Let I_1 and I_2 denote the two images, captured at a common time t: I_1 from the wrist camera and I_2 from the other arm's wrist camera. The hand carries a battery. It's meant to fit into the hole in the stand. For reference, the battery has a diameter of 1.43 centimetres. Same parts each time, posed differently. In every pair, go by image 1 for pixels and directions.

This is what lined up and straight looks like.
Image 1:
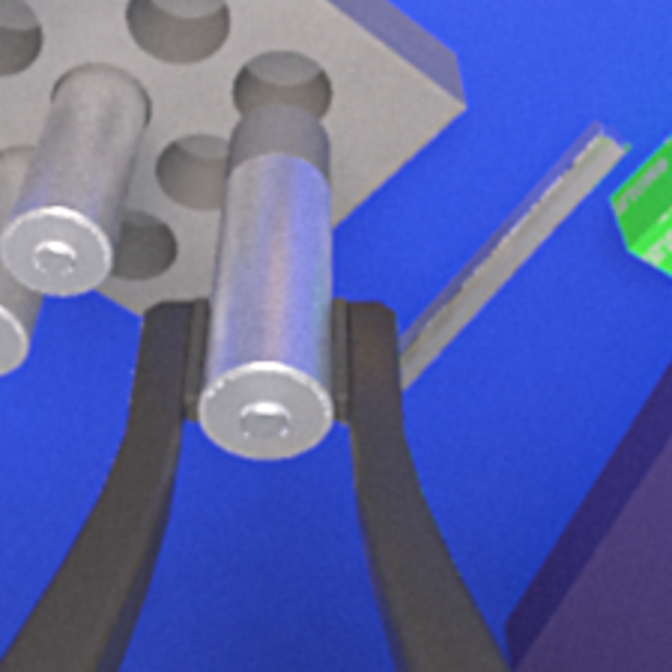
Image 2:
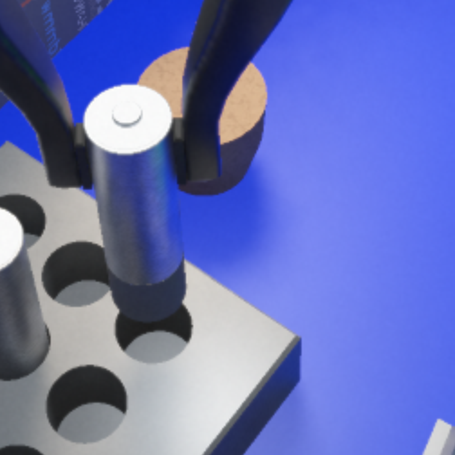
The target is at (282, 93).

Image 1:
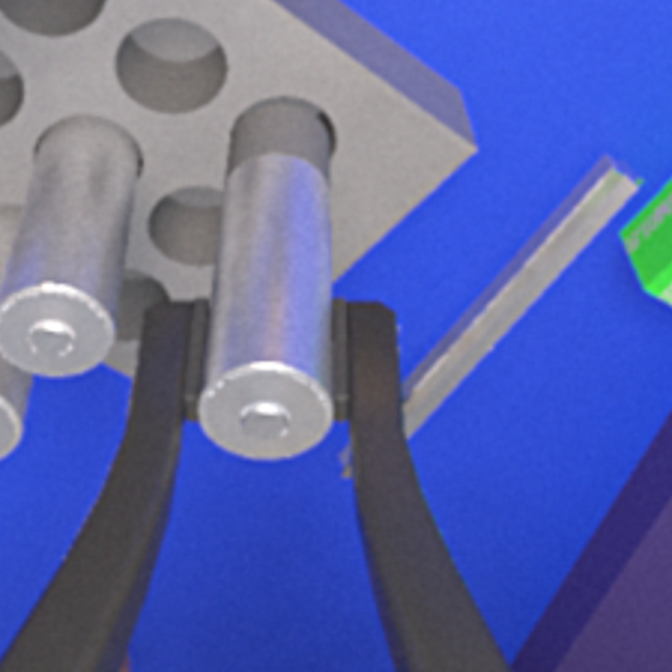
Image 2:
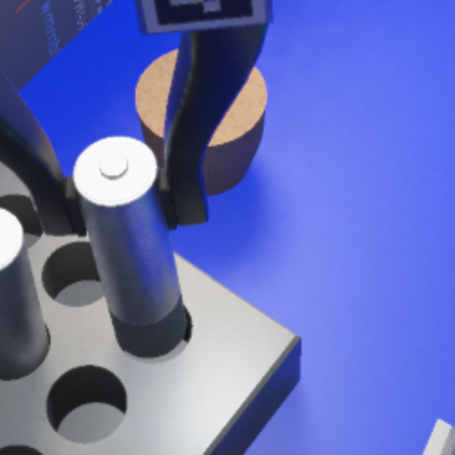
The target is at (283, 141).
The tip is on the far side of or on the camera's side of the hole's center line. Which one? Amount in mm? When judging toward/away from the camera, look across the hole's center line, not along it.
0.0 mm

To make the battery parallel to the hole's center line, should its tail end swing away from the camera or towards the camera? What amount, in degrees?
0 degrees

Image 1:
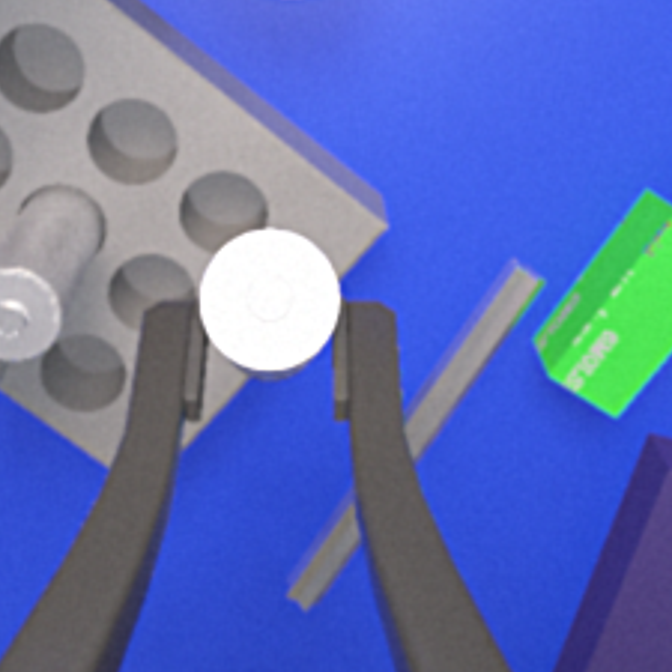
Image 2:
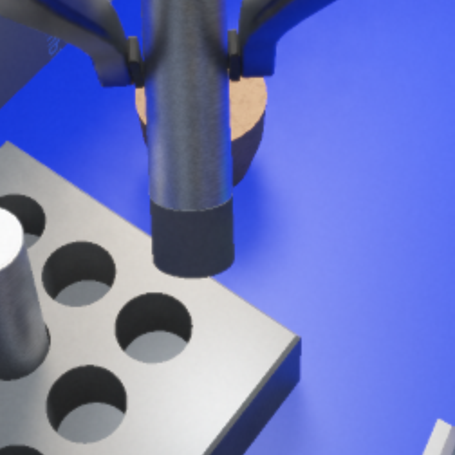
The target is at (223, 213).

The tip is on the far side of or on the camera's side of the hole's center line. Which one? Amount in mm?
5.2 mm to the far side

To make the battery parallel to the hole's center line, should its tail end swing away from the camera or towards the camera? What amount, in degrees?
30 degrees away

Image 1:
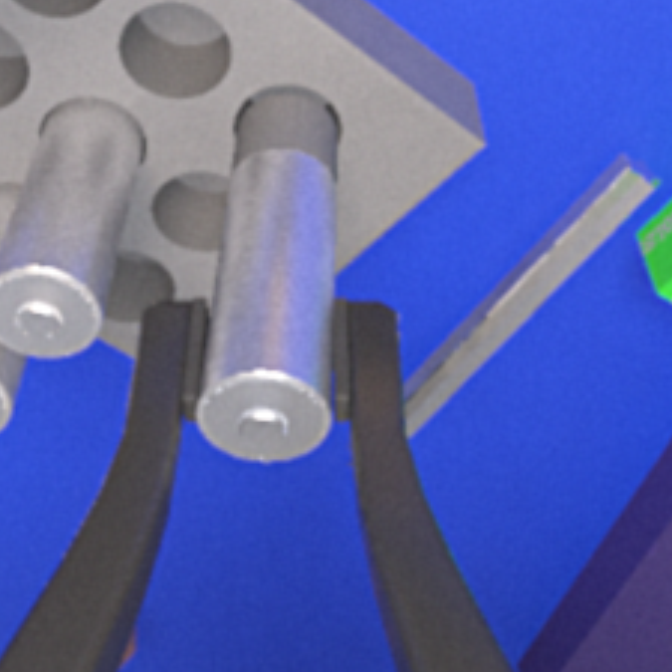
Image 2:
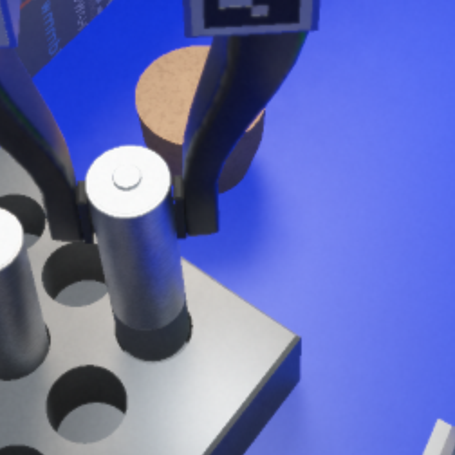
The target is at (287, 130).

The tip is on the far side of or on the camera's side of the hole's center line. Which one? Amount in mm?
0.4 mm to the far side

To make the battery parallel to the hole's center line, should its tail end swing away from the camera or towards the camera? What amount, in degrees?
2 degrees towards

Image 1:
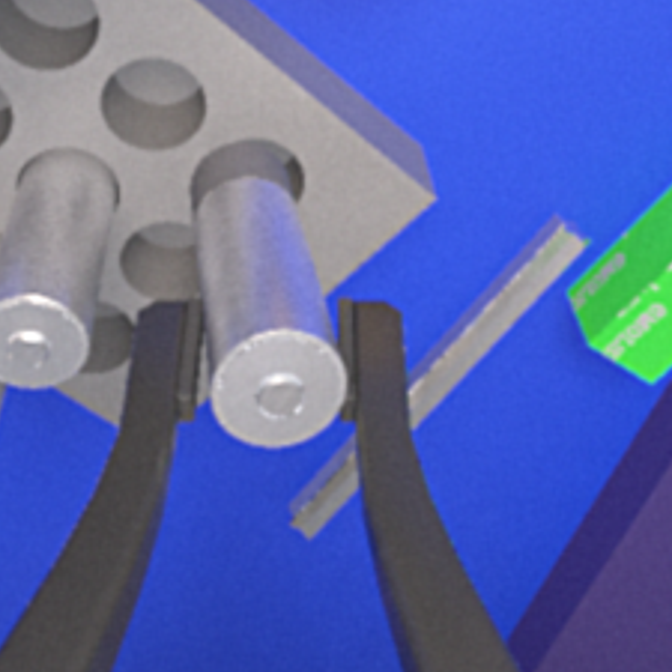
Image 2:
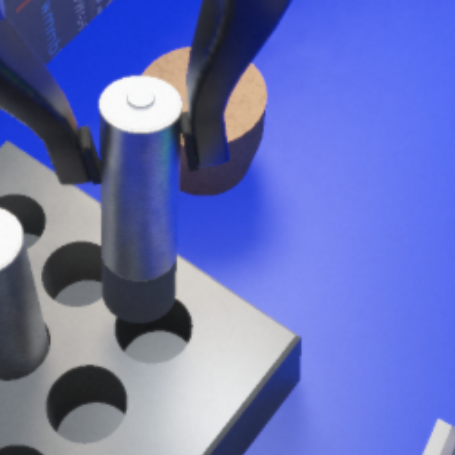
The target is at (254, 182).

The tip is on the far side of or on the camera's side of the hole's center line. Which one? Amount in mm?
3.5 mm to the camera's side

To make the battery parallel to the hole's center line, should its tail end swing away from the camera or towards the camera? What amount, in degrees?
7 degrees away
